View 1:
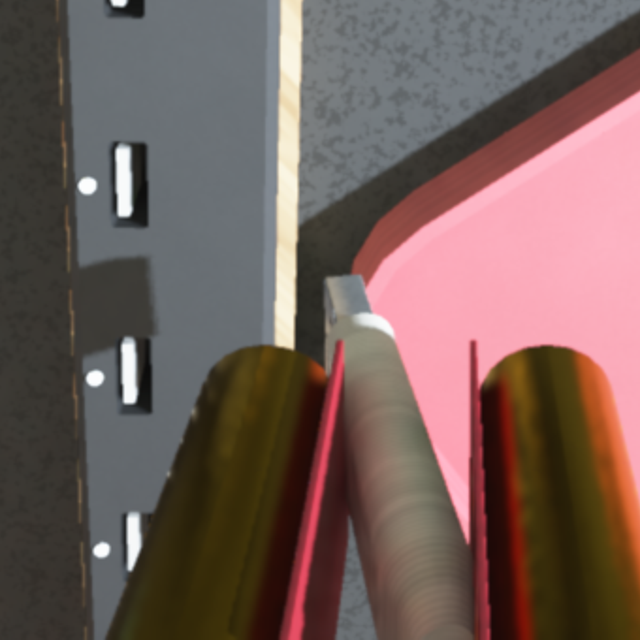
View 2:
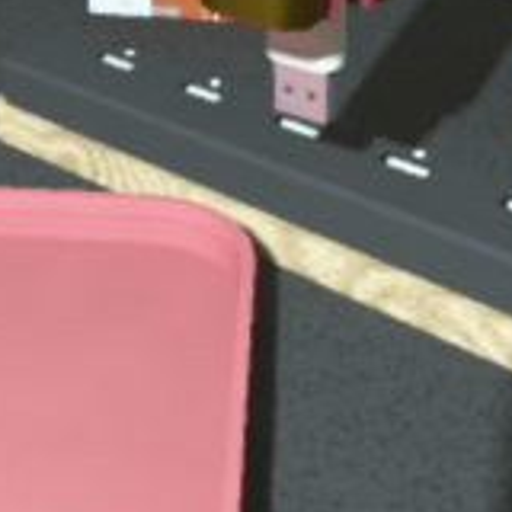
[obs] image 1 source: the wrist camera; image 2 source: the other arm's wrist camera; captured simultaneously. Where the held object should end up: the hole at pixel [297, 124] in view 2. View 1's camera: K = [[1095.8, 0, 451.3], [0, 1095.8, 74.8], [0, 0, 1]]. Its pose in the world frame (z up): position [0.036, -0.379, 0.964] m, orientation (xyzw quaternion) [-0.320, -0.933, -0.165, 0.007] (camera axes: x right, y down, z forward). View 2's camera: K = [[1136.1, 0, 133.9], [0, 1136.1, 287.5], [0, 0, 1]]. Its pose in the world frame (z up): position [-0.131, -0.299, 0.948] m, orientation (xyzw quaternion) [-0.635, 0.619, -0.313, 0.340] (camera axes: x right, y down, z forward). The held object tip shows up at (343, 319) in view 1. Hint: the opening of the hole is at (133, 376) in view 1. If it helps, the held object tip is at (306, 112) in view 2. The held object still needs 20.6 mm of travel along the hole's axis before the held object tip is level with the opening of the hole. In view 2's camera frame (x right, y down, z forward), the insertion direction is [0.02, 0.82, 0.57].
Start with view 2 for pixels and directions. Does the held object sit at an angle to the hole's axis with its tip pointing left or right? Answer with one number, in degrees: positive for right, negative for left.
4
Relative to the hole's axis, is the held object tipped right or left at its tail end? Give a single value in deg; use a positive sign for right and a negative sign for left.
-4
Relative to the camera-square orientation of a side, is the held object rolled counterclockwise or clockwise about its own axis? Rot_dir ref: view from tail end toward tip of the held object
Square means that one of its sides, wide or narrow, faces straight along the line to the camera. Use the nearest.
clockwise
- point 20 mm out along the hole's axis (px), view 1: (109, 467)
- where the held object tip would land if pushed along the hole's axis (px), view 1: (340, 243)
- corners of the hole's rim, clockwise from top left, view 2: (270, 120), (282, 113), (326, 128), (313, 136)
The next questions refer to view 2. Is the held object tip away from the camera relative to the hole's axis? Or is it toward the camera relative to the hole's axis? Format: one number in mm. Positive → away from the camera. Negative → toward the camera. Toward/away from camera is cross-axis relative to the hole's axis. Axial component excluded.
-35.4
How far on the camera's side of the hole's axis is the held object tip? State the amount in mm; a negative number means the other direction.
35.4
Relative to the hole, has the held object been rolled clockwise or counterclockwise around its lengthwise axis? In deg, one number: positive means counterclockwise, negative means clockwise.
4
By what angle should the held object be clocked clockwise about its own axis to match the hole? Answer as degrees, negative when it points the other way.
4
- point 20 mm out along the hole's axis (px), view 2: (303, 45)
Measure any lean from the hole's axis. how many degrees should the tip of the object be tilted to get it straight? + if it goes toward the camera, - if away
+6°
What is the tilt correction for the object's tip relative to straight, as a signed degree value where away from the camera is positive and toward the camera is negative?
-6°
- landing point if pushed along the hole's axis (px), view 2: (299, 201)
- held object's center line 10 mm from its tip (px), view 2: (305, 68)
